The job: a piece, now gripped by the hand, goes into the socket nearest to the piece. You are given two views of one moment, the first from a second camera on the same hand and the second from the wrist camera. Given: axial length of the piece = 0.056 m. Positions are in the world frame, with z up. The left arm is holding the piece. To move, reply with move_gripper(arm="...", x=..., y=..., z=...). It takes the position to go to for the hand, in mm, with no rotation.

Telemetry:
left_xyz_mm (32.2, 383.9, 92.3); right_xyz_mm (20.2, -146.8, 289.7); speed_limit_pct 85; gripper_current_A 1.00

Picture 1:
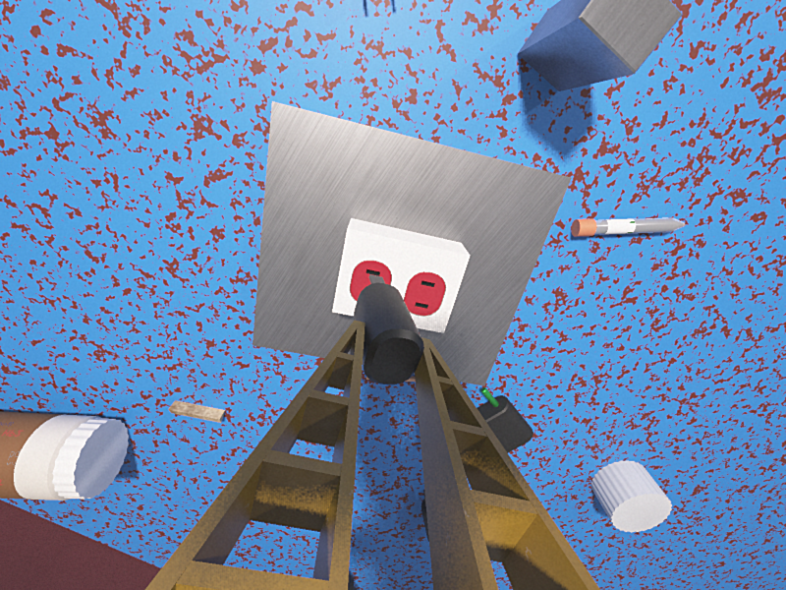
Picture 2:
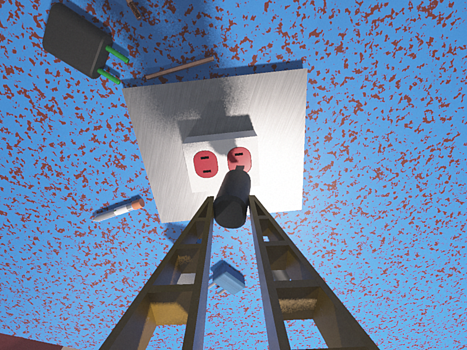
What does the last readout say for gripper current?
1.00 A

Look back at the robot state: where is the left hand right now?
(32.2, 383.9, 92.3)
